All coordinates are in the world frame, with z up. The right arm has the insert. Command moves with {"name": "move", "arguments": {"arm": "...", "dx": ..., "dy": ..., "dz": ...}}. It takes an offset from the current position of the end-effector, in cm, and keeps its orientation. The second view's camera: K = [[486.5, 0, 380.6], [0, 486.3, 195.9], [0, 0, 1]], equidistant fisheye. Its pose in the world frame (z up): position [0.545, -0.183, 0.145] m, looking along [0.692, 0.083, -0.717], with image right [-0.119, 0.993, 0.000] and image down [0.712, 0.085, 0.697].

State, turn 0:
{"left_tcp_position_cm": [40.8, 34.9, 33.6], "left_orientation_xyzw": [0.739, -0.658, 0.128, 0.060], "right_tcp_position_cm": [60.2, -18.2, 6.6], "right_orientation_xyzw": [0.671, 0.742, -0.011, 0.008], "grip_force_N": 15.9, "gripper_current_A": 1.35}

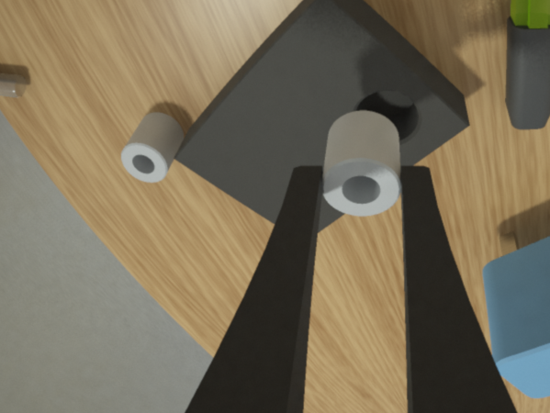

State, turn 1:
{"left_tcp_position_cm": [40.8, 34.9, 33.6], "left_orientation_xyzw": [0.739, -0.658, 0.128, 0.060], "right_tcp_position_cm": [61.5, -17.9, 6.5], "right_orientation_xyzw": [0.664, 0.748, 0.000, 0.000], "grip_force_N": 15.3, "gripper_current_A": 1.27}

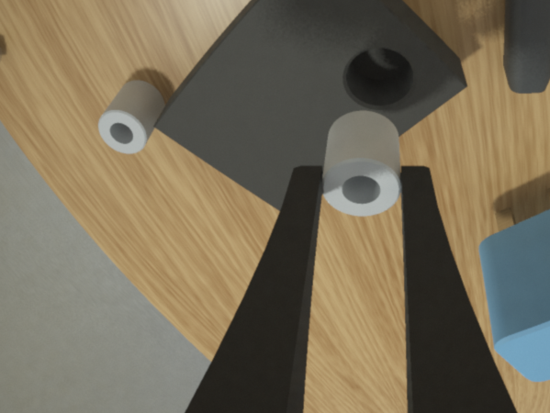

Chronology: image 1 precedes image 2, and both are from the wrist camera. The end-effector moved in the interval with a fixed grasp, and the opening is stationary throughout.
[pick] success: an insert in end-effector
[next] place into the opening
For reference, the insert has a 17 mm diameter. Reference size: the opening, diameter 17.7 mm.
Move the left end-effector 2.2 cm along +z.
{"name": "move", "arguments": {"arm": "left", "dx": 0.0, "dy": 0.0, "dz": 2.2}}
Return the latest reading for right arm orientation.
[0.664, 0.748, 0.000, 0.000]
